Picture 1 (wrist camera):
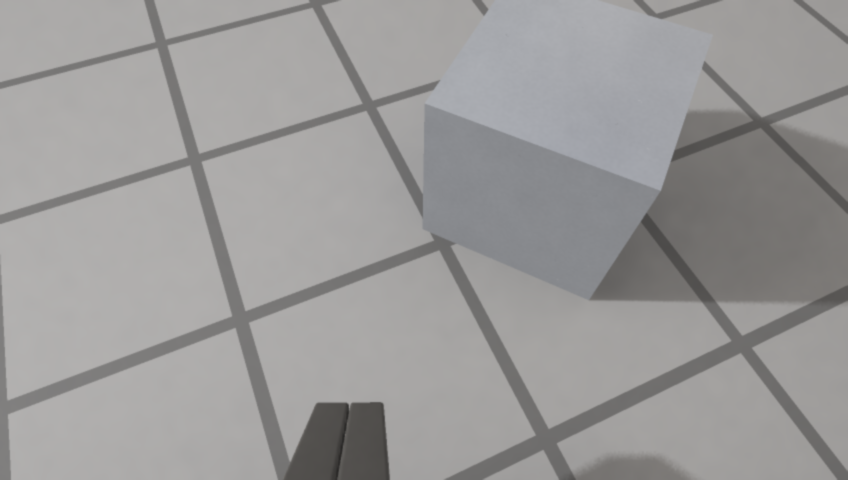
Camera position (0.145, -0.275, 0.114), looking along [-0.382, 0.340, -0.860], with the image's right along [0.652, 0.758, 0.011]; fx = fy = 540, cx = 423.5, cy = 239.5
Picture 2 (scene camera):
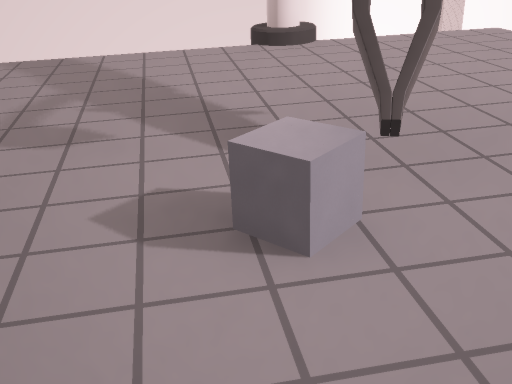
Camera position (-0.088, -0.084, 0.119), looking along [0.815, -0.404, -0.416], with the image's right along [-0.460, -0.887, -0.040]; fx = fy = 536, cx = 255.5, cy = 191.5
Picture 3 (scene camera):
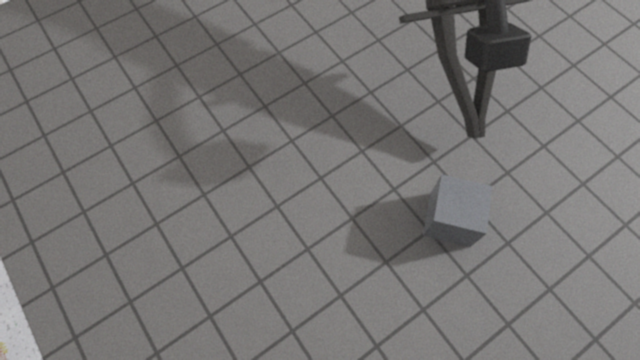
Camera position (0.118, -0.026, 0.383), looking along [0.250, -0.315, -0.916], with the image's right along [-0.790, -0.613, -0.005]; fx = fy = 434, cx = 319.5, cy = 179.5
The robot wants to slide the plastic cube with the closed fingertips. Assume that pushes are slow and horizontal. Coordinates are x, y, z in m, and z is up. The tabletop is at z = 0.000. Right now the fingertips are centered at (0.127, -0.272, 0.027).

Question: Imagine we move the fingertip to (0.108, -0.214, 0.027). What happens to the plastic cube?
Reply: It slides along with almost no turn.

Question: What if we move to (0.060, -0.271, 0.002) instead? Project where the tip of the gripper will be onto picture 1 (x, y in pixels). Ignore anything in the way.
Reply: (201, 241)
